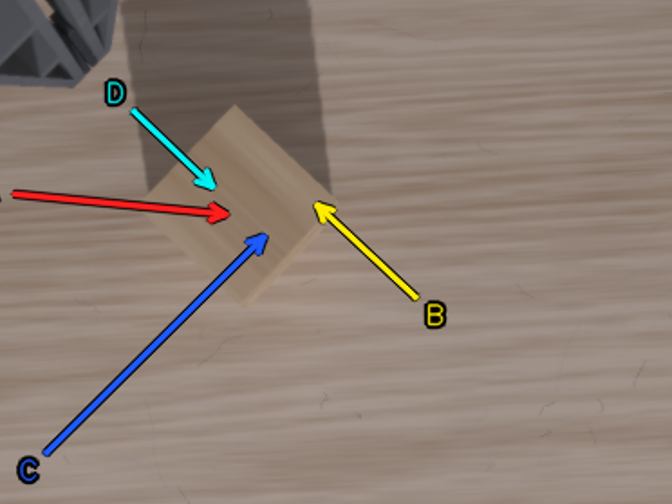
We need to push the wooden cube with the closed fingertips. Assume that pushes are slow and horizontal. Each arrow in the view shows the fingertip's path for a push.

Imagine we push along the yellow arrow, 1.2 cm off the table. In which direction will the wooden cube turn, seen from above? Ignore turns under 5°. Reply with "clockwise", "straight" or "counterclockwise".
counterclockwise
